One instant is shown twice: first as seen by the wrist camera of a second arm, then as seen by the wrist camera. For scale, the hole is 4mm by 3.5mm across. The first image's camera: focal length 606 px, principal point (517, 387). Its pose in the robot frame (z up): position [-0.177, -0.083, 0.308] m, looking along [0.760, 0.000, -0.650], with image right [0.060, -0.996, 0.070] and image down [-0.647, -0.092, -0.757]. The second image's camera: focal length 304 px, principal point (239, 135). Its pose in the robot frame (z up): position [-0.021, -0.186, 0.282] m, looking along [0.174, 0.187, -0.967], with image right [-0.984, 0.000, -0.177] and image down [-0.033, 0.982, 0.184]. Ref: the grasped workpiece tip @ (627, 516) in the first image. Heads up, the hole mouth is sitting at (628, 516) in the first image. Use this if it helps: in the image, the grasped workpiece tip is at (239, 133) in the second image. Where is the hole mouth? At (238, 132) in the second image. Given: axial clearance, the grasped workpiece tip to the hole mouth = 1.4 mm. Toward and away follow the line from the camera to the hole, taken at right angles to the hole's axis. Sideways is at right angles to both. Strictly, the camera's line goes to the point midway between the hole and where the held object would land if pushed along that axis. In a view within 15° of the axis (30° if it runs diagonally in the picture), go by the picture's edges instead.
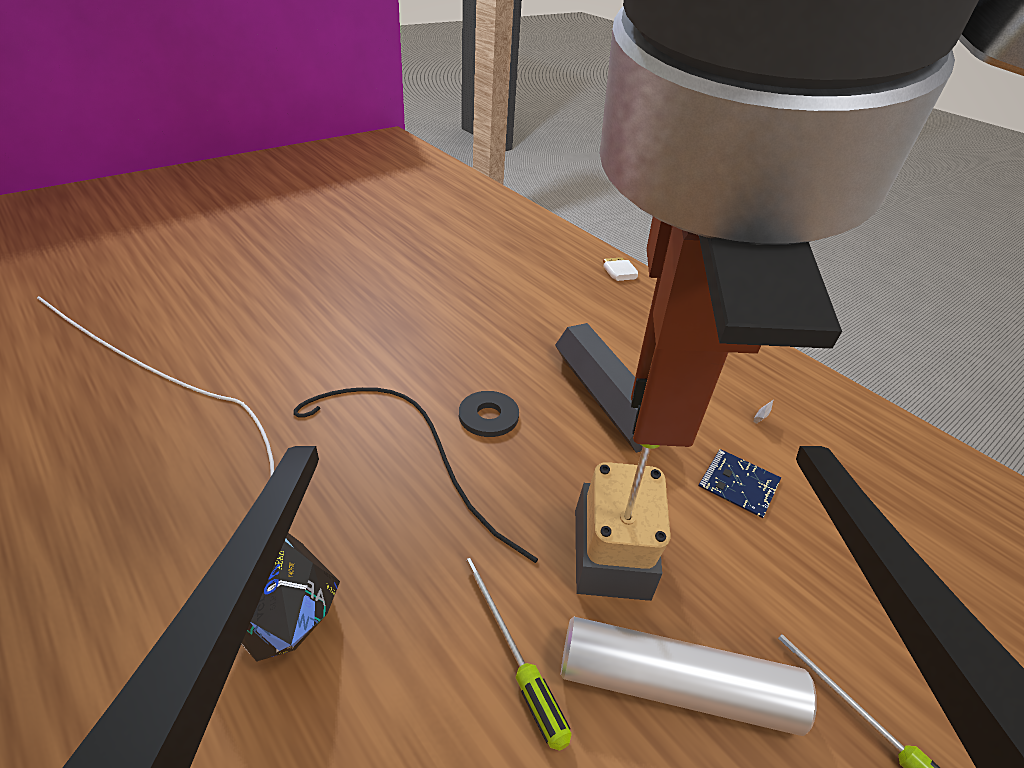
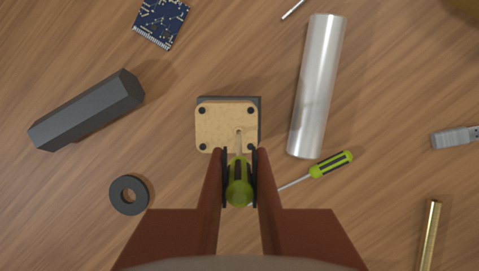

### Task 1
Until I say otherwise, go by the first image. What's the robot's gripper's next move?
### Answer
Swing the grasped workpiece's tail end 4° right, pivoting on its tip. Move the grasped workpiece 0.9 mm to the far side. Then guide it straight in.
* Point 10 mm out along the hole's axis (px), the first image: (632, 507)
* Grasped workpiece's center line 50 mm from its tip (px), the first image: (642, 463)
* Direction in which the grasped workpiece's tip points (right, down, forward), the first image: [0.01, 0.64, 0.77]
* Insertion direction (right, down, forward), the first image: [-0.06, 0.62, 0.78]
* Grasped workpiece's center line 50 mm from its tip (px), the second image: (239, 153)
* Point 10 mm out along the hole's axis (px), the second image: (238, 134)
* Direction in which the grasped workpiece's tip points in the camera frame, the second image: [0.00, -0.25, 0.97]
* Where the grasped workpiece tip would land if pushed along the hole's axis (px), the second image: (239, 132)
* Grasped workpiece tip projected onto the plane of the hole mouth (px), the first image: (626, 517)
